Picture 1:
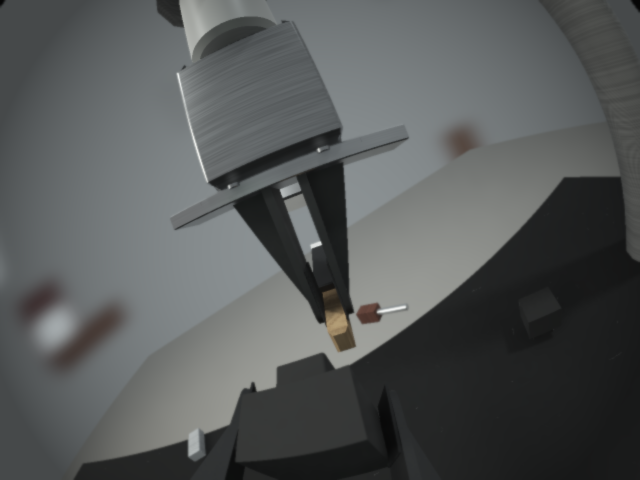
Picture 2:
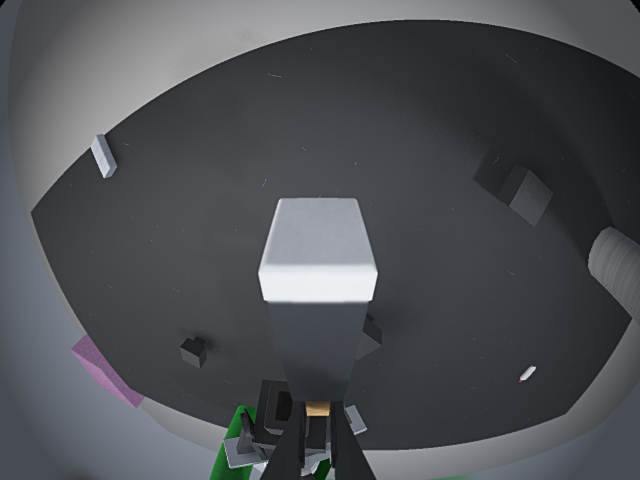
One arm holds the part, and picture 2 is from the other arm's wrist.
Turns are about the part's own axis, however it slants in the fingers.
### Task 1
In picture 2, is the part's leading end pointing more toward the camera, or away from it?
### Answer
Toward

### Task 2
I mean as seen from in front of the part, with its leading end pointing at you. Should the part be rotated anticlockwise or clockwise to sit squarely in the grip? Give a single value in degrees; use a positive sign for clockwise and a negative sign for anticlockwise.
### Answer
-23.4

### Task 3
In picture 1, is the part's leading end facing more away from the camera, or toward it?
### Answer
Away
